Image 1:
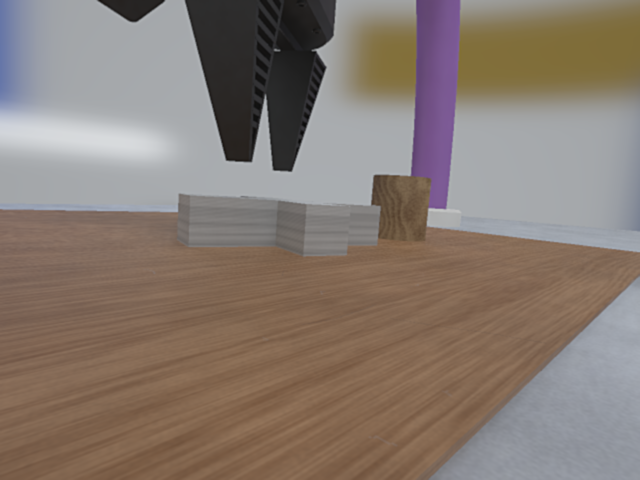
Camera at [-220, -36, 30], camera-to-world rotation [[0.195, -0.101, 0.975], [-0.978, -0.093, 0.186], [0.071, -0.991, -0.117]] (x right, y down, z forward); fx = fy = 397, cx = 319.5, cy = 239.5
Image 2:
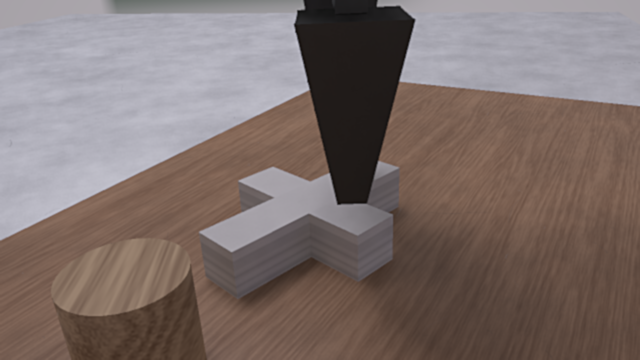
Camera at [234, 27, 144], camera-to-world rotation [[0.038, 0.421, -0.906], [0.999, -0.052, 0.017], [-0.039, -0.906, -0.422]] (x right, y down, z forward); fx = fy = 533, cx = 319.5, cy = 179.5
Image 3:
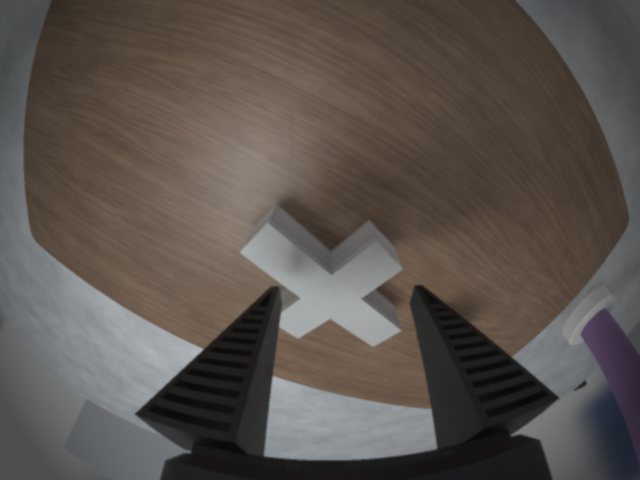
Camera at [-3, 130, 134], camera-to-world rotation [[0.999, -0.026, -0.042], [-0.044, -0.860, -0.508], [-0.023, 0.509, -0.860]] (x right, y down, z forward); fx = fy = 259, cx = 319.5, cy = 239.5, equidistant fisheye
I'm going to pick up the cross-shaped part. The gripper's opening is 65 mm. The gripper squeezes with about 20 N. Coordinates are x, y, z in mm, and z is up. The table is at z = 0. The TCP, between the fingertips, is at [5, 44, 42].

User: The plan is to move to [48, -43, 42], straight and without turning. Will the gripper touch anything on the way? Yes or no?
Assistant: Yes

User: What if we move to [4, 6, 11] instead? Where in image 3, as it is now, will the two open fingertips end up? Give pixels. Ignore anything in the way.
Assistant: [294, 305] and [390, 304]

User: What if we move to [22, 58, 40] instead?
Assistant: [314, 270] and [447, 268]

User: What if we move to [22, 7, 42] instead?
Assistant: [318, 341] and [426, 337]
